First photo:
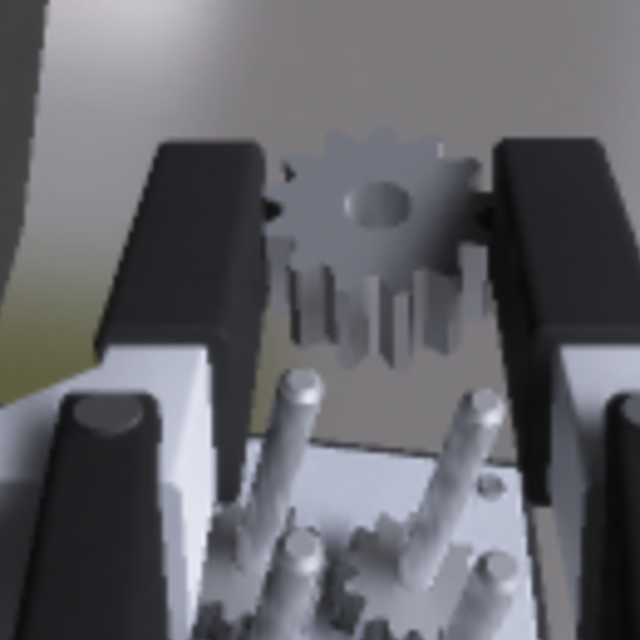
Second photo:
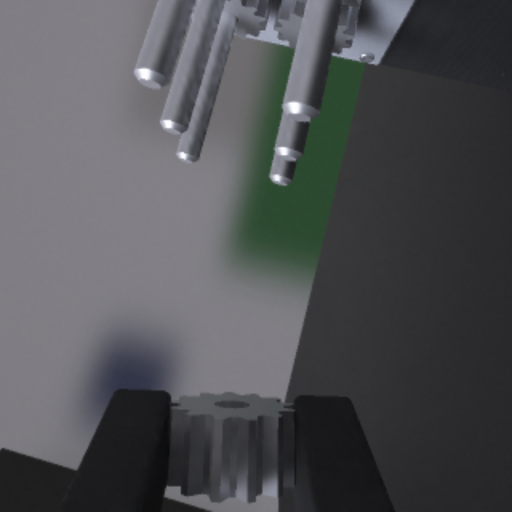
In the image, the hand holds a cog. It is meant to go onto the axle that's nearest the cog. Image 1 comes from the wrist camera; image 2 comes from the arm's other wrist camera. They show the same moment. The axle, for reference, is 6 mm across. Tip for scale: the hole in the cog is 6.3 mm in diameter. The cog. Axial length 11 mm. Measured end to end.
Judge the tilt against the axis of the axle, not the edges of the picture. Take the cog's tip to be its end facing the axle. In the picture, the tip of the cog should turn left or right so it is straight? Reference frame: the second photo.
right
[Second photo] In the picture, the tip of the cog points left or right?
left
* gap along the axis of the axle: 46.1 mm
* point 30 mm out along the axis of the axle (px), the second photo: (253, 310)
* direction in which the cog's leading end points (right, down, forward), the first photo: [0.04, 0.75, 0.66]
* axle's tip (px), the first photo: (300, 545)
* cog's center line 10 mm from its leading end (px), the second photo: (229, 470)
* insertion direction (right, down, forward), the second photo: [0.24, -0.92, 0.30]
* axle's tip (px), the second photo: (287, 157)
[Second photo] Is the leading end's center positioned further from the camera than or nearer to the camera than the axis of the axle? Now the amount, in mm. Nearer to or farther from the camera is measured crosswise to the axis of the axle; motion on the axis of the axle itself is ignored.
0.8 mm further
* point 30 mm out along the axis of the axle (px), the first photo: (348, 389)
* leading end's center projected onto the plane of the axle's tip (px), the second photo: (286, 158)
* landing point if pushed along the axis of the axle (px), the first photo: (300, 539)
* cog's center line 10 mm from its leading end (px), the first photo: (378, 211)
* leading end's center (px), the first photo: (379, 282)
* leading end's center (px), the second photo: (232, 404)
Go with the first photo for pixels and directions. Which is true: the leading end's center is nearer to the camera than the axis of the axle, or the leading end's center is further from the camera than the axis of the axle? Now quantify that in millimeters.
0.8 mm further
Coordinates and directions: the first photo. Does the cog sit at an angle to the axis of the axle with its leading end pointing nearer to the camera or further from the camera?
further
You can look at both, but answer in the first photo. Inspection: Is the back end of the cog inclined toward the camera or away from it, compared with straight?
The back end is inclined 3° toward the camera.
